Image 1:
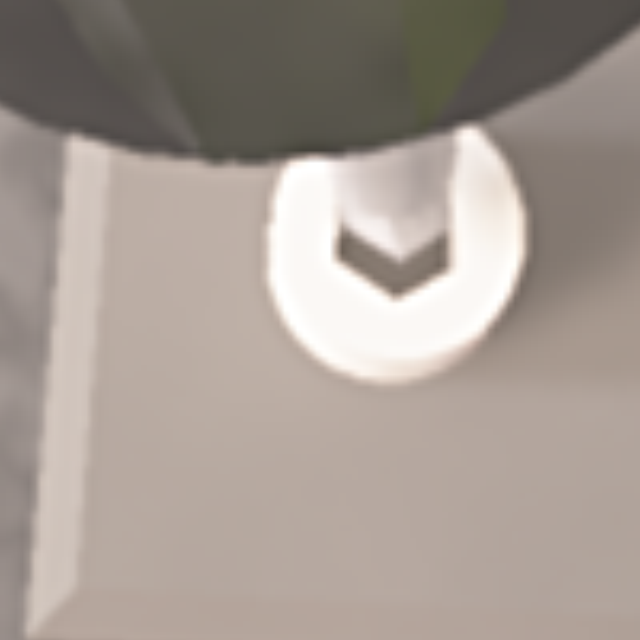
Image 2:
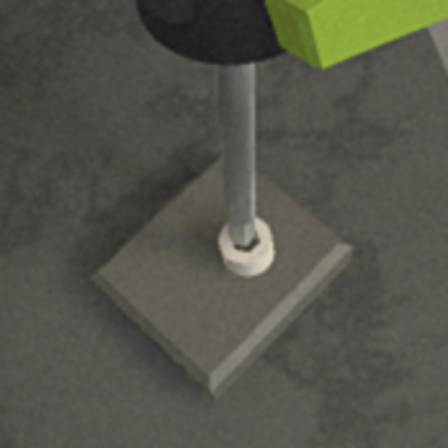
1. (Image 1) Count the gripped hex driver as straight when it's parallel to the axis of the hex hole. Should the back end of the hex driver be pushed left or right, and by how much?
Right, 5.6°
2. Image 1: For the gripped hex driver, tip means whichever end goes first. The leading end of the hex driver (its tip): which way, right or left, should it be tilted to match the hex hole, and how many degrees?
Left, 5.6°
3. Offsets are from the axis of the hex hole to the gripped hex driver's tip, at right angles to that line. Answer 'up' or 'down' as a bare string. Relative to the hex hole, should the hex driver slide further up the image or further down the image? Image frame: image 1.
down
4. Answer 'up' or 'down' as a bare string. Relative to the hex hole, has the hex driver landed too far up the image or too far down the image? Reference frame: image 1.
up
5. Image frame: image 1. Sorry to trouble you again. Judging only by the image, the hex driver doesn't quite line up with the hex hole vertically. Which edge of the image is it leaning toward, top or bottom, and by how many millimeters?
Top, 1 mm
